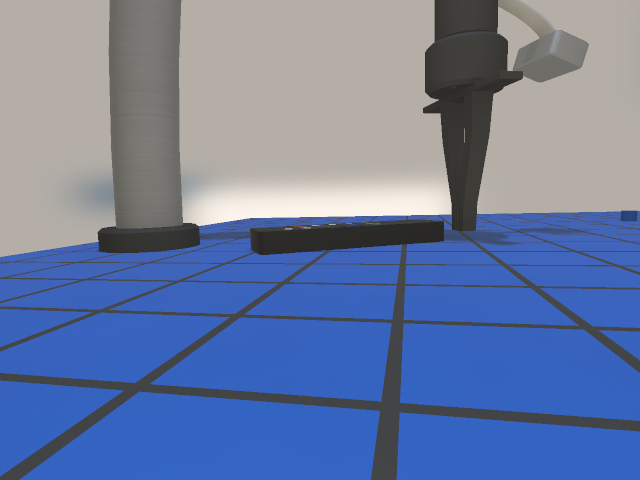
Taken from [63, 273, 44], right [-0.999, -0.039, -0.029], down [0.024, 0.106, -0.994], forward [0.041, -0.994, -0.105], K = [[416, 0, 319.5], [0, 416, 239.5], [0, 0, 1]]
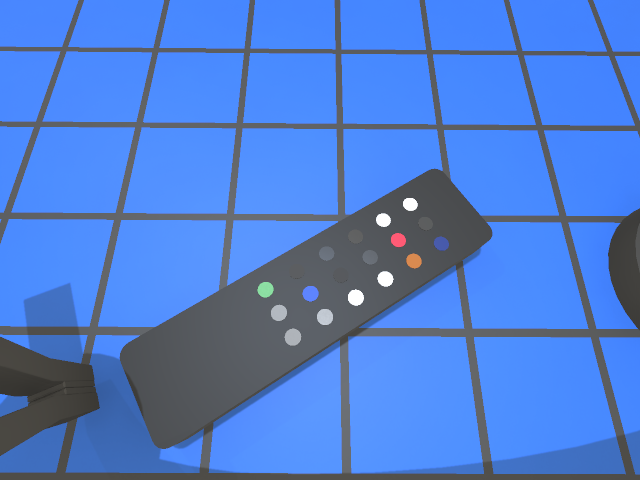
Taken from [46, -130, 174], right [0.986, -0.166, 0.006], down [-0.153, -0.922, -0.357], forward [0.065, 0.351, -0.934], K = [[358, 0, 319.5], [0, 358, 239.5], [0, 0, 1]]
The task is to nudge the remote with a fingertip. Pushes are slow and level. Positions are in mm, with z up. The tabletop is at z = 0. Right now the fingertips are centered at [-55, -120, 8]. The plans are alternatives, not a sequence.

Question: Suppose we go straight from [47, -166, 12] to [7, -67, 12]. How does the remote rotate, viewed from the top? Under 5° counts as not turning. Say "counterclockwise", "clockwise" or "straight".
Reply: clockwise

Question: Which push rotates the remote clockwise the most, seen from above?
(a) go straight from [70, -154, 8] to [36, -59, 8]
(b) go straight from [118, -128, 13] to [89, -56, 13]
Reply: (a)

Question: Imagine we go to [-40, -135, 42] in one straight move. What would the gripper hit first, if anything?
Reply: Nothing

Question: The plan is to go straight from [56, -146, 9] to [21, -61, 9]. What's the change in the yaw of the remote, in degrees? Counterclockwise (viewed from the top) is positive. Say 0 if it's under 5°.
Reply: -45

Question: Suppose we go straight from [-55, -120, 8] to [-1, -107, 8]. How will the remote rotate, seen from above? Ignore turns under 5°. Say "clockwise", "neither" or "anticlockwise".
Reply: neither

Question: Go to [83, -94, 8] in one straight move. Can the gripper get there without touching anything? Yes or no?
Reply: No

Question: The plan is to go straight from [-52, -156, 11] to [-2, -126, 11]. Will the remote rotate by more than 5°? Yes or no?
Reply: No

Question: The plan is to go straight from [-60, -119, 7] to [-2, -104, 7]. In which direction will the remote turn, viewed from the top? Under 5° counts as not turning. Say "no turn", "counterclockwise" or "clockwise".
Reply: no turn

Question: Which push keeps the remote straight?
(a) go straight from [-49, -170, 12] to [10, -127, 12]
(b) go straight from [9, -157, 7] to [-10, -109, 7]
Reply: (a)
